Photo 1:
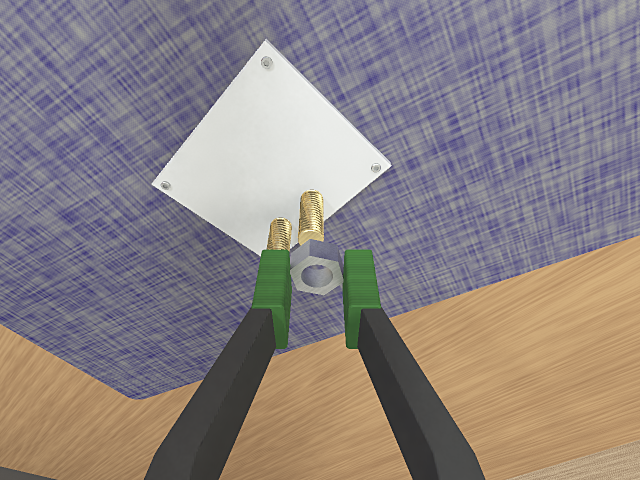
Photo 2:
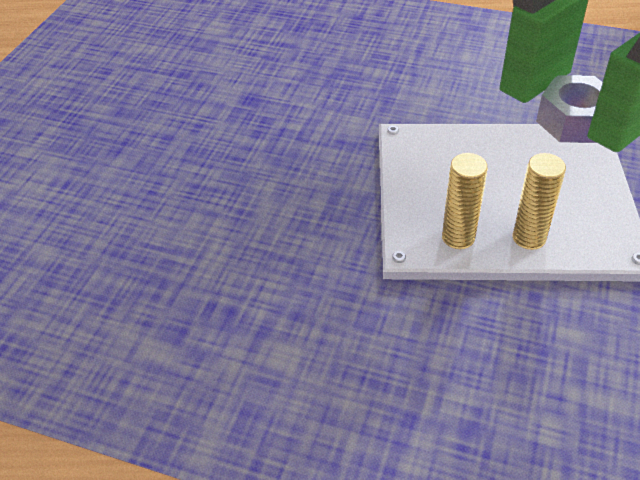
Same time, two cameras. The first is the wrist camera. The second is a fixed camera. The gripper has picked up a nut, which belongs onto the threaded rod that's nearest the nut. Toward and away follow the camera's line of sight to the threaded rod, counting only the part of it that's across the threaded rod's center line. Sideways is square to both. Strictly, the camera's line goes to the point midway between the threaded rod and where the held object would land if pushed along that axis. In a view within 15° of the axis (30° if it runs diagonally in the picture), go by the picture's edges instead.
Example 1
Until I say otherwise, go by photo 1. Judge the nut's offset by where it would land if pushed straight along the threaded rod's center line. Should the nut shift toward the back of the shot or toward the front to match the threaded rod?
Toward the back
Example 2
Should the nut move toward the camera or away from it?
away
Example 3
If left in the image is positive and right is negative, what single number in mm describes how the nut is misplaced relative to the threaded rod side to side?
-3 mm
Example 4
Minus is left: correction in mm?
-3 mm
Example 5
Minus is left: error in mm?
3 mm
